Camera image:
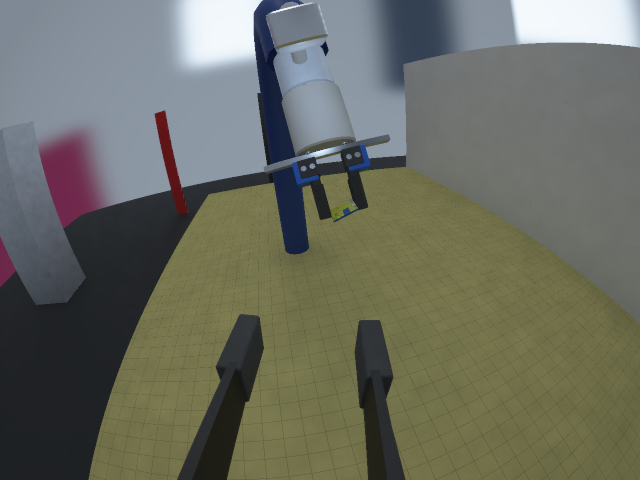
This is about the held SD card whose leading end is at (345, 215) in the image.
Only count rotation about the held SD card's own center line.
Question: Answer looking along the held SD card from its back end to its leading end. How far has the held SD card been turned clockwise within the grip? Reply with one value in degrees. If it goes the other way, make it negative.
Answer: 14

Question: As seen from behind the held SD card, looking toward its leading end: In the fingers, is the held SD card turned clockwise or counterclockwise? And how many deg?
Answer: Clockwise, 14 degrees
